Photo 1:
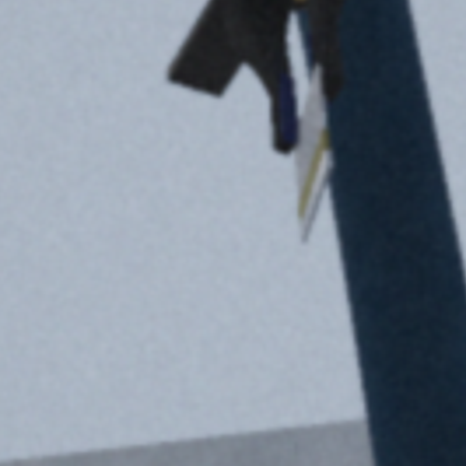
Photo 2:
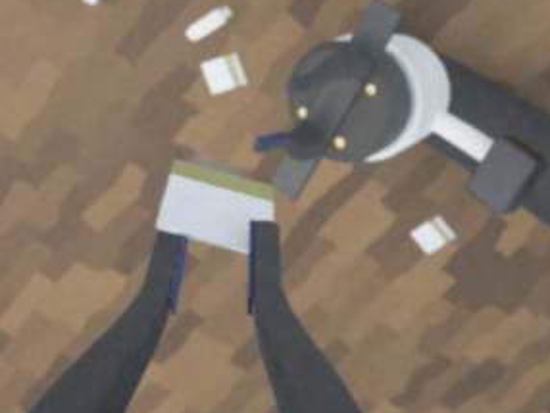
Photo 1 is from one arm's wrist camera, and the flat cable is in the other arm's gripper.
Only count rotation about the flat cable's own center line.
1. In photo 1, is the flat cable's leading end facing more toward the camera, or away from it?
toward
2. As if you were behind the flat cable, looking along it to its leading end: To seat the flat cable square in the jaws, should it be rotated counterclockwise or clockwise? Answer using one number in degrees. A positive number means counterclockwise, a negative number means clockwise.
18
